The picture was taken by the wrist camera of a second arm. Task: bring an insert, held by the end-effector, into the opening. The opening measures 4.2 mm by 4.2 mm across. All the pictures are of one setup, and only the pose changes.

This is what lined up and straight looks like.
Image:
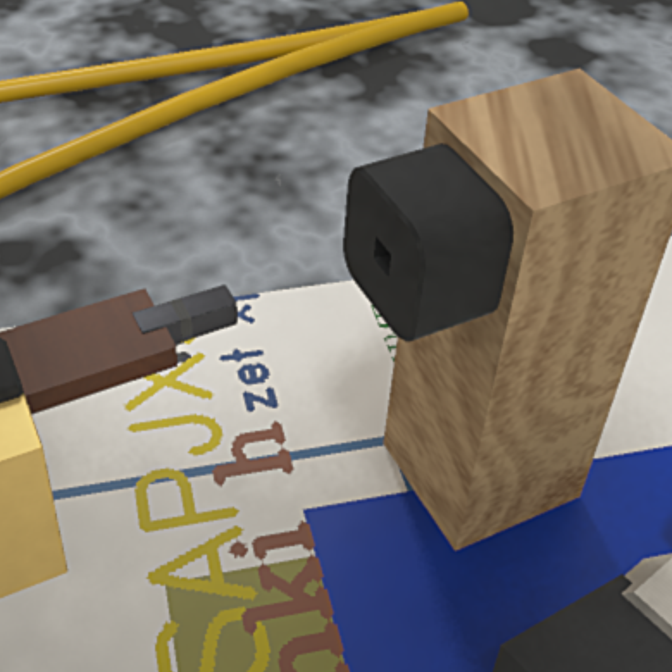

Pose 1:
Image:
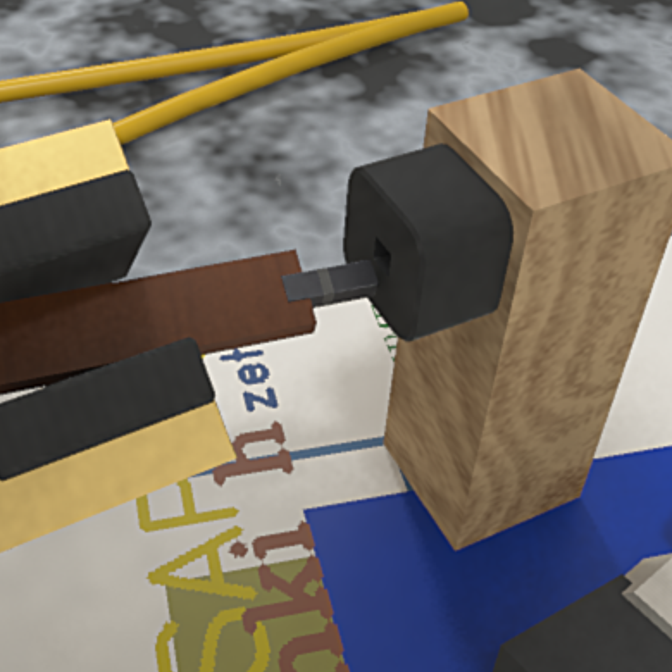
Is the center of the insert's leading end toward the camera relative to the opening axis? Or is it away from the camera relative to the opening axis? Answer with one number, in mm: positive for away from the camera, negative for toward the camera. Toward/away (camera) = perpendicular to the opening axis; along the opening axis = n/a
2.1
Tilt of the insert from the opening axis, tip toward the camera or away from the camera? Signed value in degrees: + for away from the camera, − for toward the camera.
-8
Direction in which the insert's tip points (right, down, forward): [0.97, -0.17, 0.18]

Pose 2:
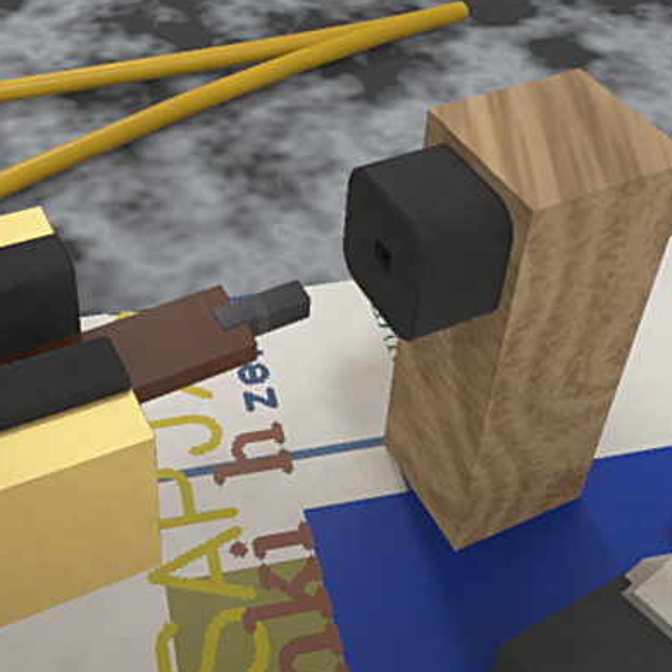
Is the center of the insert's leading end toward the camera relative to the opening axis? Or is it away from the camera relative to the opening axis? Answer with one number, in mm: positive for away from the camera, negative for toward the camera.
2.2
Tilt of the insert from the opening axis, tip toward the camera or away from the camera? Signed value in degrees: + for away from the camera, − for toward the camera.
1
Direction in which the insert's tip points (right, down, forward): [0.89, -0.29, 0.35]

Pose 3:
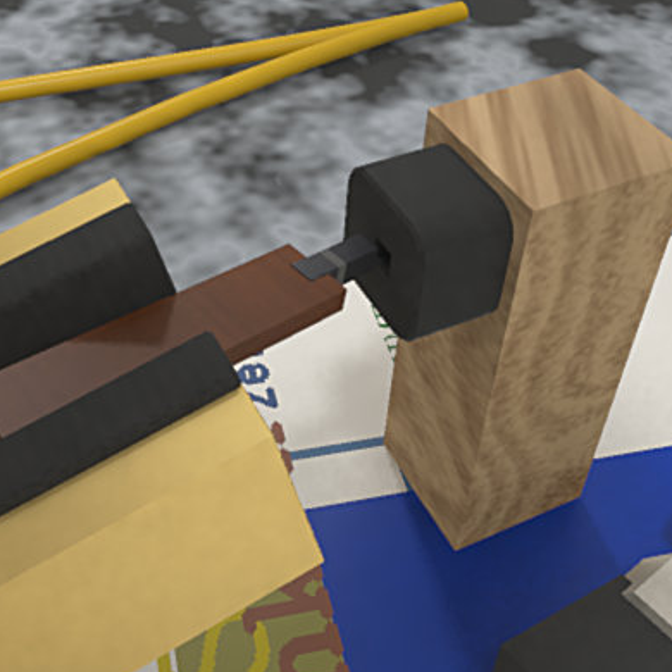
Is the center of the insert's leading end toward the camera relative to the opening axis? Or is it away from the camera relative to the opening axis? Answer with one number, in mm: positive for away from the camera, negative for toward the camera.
1.1
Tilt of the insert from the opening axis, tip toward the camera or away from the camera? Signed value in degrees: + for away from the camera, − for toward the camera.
17
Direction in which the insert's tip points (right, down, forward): [0.75, -0.30, 0.59]

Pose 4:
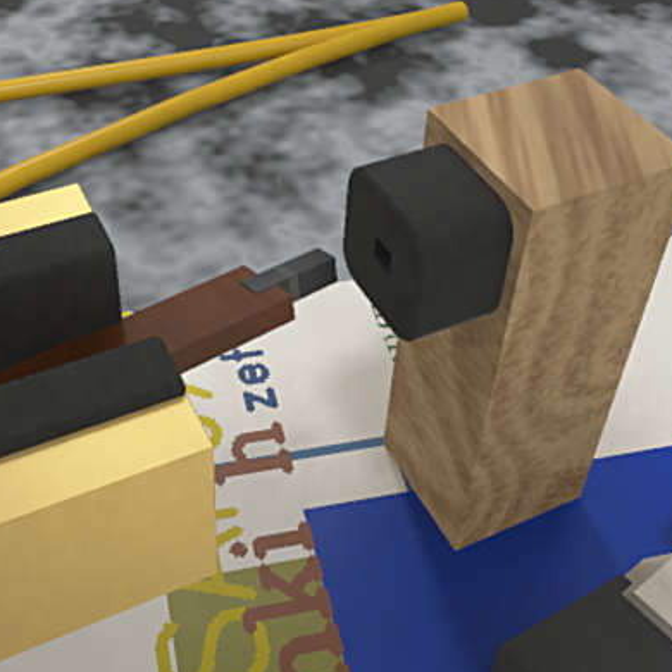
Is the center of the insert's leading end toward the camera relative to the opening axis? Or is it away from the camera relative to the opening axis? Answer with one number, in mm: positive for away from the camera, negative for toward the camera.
0.4
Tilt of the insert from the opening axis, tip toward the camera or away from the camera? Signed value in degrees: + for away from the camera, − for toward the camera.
8
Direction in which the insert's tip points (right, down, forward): [0.82, -0.34, 0.46]

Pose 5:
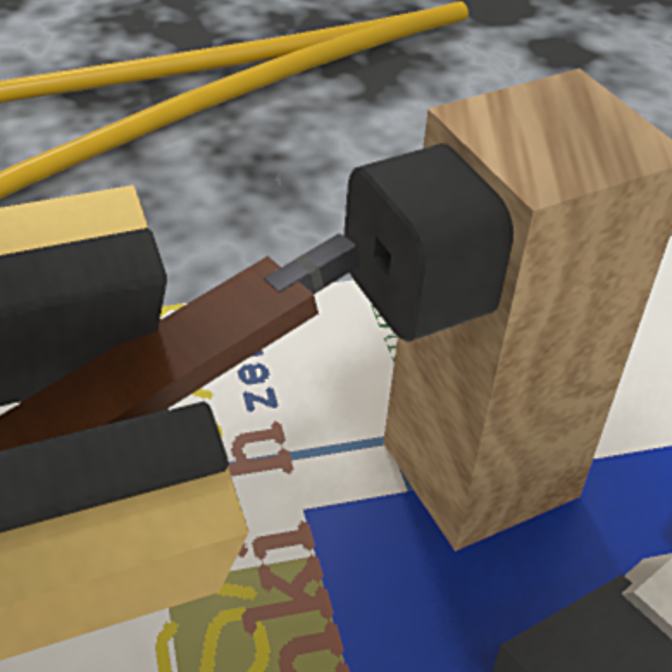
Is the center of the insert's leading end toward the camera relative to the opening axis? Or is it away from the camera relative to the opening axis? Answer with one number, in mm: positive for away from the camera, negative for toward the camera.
1.6
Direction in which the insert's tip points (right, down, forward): [0.82, -0.47, 0.33]

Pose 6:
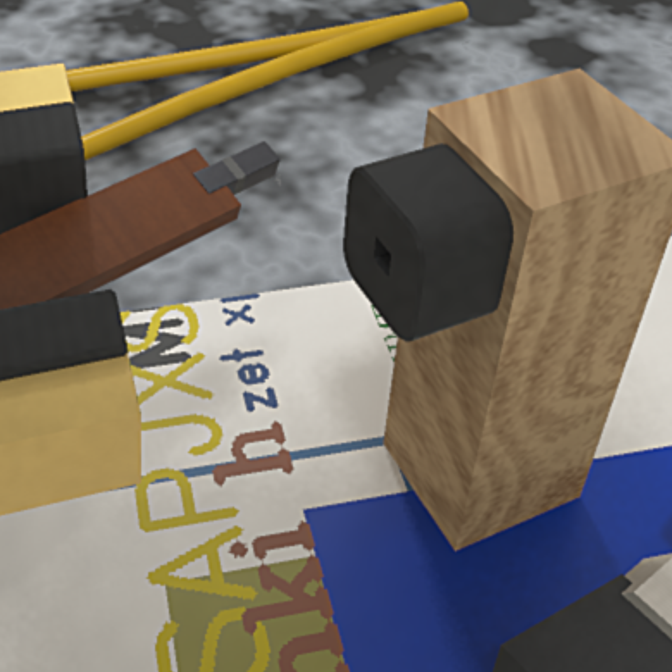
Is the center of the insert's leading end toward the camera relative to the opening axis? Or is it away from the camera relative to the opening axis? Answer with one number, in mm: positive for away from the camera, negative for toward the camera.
11.6
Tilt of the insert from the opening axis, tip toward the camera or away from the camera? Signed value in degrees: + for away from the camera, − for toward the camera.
10
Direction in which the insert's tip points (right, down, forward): [0.78, -0.39, 0.48]

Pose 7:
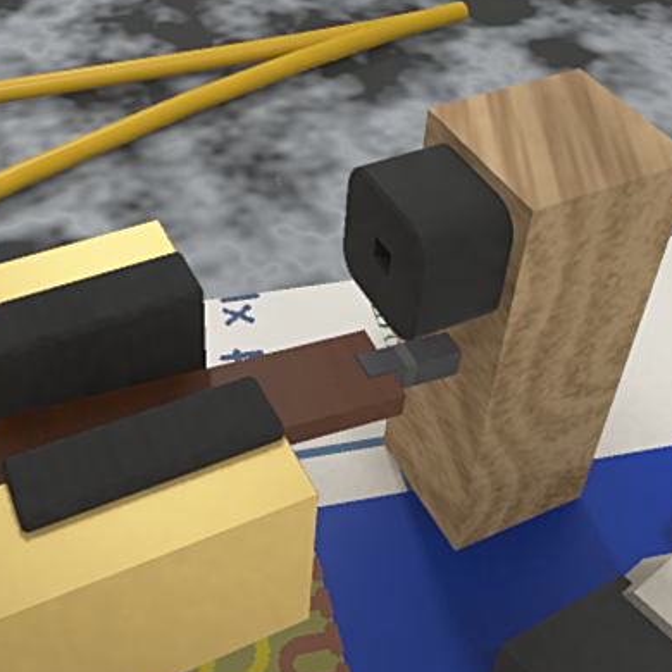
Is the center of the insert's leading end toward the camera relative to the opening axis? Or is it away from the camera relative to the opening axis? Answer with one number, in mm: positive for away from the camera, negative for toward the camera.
-10.9
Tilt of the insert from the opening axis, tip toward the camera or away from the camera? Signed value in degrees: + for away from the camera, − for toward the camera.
0
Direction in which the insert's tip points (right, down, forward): [0.93, -0.18, 0.32]
